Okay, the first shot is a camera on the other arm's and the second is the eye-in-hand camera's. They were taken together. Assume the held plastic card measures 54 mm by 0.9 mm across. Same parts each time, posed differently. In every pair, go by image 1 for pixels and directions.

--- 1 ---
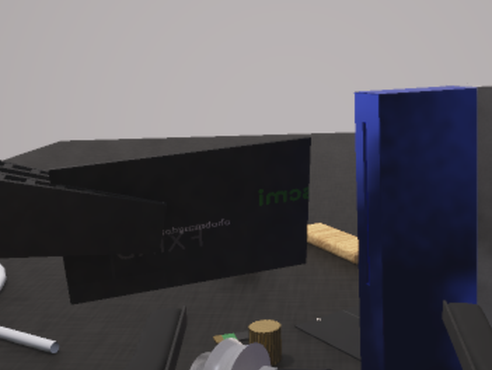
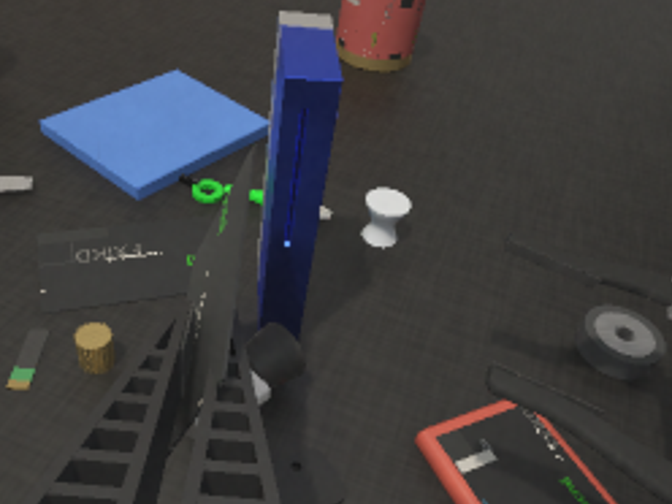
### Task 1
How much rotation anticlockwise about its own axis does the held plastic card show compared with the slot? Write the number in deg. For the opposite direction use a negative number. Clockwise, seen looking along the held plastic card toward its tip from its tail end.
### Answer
-20.1
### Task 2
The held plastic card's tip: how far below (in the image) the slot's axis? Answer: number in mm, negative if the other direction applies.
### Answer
-3.0
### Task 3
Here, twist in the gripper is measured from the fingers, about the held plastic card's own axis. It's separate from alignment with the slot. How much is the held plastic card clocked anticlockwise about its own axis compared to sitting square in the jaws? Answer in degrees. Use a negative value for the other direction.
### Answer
-20.1
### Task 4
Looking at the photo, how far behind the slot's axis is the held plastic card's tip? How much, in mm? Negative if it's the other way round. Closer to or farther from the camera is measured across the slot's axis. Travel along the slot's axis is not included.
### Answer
24.2
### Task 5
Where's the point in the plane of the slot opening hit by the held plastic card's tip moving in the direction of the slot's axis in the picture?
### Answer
(335, 199)

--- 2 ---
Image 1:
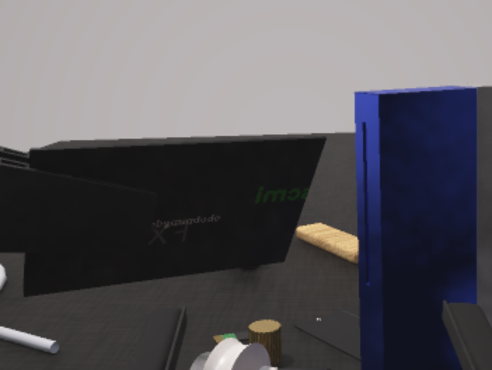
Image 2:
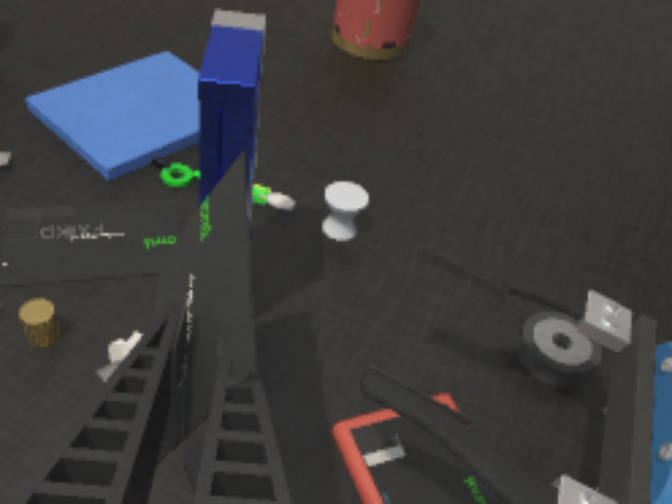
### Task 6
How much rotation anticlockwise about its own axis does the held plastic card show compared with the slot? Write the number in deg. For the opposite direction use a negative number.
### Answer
-30.7
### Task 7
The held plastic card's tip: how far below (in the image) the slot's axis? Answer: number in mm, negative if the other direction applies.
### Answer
-3.0
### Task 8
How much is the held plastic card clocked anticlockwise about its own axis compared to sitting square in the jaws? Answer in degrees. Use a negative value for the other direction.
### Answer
-30.5
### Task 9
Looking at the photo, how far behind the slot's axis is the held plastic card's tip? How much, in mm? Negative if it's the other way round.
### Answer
3.7
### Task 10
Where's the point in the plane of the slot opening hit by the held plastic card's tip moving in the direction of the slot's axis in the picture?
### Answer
(360, 196)
